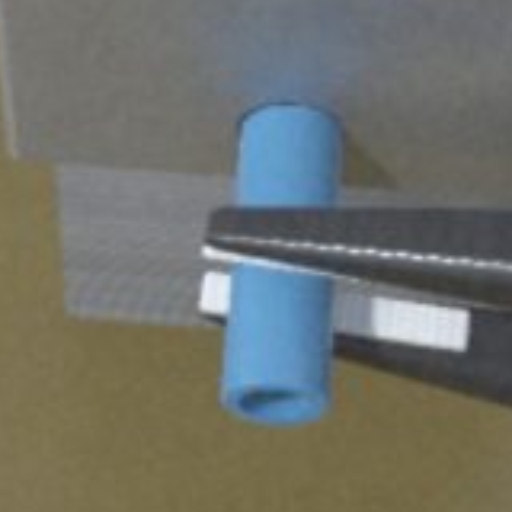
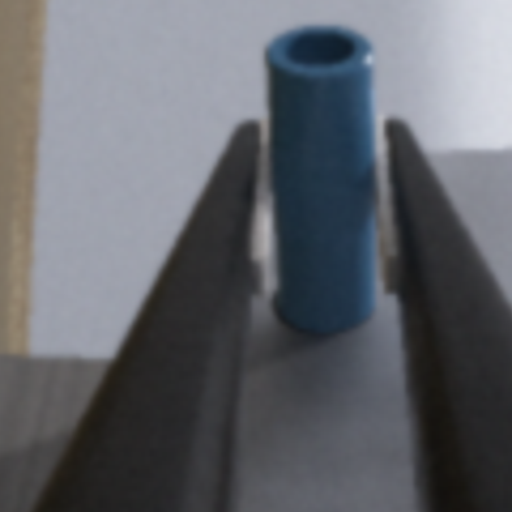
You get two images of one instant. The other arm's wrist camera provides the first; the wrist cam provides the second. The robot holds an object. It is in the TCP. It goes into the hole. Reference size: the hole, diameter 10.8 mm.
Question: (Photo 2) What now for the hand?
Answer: It's lined up and straight, so push it straight in.
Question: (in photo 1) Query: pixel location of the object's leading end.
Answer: (291, 132)
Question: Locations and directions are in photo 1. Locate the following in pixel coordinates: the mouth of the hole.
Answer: (290, 132)
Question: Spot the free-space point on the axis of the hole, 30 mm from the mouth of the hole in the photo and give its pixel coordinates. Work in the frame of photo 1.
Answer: (273, 401)
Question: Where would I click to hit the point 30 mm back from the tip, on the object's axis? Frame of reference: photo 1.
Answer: (275, 402)
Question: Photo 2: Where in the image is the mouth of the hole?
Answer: (323, 301)
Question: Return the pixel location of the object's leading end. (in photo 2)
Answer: (326, 300)
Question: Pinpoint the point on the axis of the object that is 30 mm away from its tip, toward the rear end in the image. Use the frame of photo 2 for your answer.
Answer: (319, 51)
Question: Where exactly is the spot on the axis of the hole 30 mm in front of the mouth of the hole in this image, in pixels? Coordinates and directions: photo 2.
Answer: (317, 51)
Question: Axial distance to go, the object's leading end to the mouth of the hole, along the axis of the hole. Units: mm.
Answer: 0.2 mm
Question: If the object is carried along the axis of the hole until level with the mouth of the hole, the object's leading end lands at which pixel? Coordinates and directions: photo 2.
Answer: (326, 302)
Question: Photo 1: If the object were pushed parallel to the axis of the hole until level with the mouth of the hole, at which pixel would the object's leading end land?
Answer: (291, 130)
